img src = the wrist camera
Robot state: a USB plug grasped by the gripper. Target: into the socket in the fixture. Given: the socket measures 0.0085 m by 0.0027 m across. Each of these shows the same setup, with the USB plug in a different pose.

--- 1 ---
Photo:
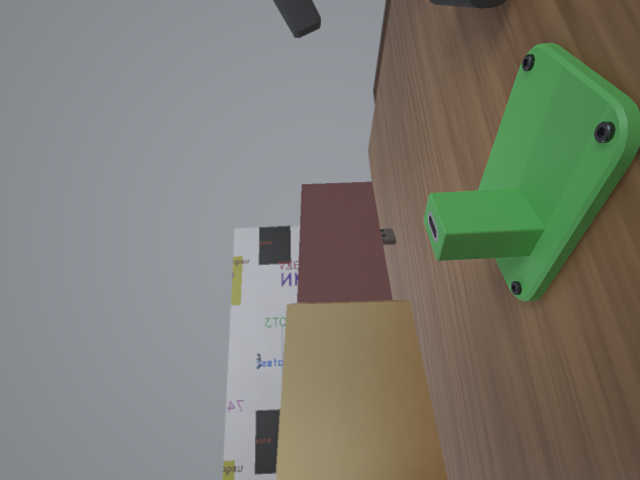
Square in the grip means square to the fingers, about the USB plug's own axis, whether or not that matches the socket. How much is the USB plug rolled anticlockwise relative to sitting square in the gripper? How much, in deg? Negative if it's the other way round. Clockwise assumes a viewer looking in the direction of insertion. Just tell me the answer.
21
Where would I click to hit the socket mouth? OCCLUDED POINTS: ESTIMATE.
(432, 226)

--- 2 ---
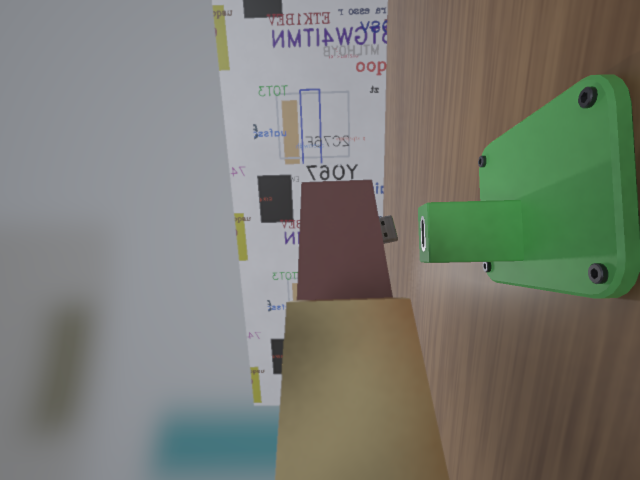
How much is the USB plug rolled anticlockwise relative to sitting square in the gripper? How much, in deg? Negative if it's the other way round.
-29
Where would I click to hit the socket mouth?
(423, 233)

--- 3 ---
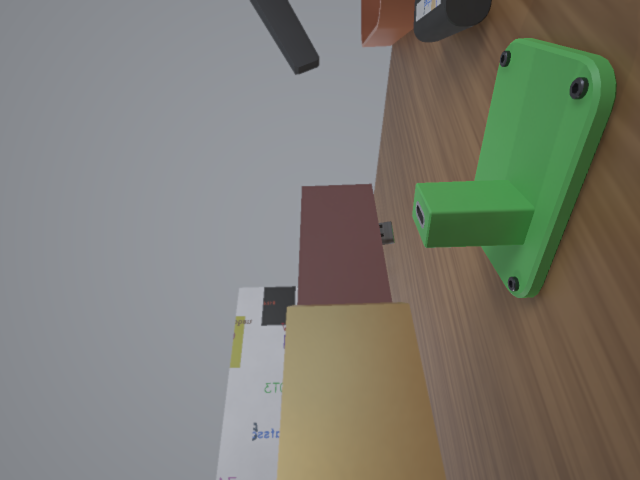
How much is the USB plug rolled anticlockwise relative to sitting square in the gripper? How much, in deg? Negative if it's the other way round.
0
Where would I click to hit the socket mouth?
(420, 214)

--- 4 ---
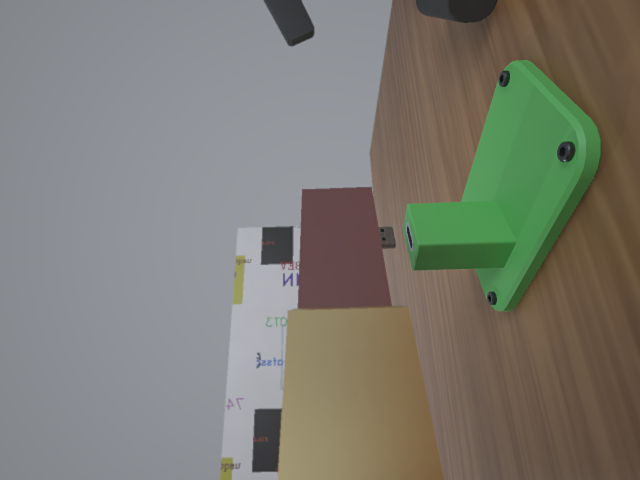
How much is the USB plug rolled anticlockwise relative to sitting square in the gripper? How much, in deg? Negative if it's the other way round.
0
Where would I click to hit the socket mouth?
(409, 236)

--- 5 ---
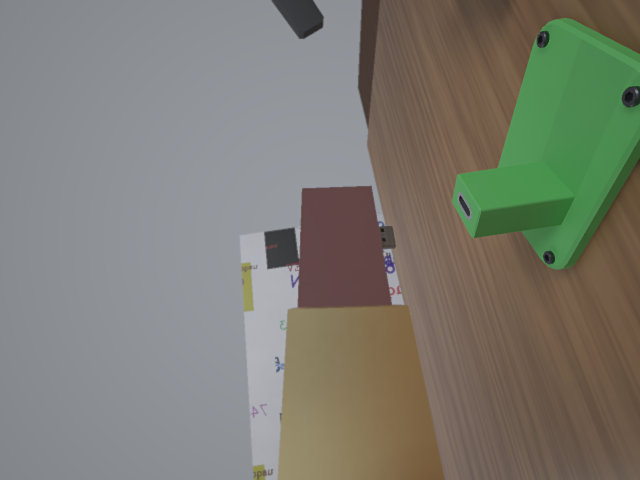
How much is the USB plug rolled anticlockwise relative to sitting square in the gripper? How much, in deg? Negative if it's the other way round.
-5
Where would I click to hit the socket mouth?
(464, 205)

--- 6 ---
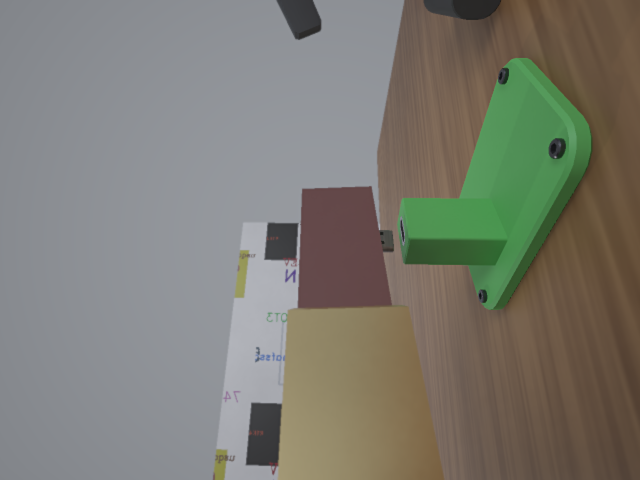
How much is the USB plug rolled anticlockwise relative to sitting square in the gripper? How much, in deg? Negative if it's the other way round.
-1
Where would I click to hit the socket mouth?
(402, 230)

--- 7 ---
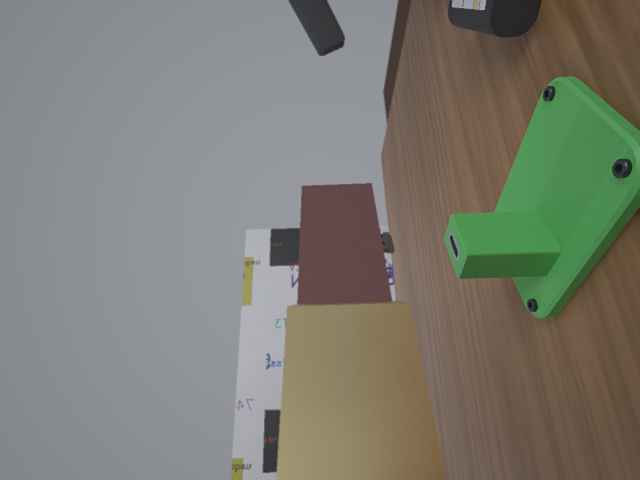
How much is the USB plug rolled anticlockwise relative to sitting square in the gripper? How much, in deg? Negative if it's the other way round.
10
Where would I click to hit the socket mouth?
(454, 246)

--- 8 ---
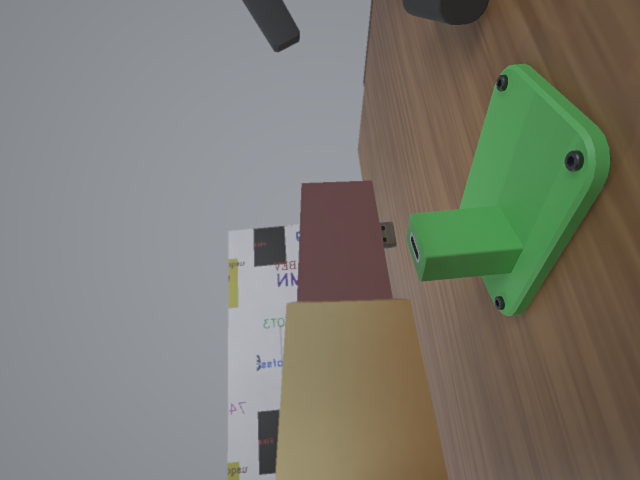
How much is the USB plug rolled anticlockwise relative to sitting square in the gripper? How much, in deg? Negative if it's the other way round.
-25
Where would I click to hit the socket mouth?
(414, 247)
